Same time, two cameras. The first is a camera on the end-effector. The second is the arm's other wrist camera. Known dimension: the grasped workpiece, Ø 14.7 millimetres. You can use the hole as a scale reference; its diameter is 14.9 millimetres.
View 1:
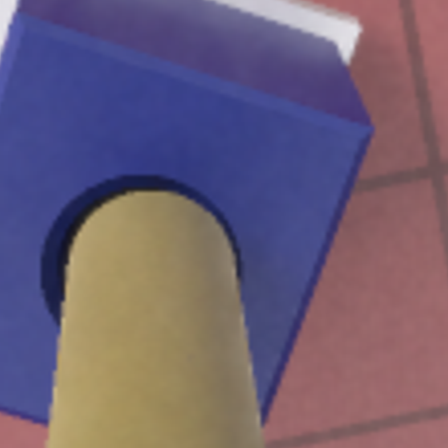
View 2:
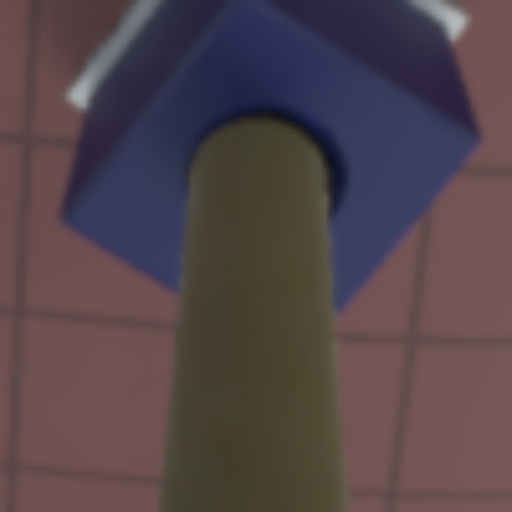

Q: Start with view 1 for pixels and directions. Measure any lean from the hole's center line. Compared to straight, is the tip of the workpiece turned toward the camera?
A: No

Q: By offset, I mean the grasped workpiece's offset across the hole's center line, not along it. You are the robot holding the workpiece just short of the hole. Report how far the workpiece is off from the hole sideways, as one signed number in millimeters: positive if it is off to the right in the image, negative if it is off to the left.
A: +0.9 mm
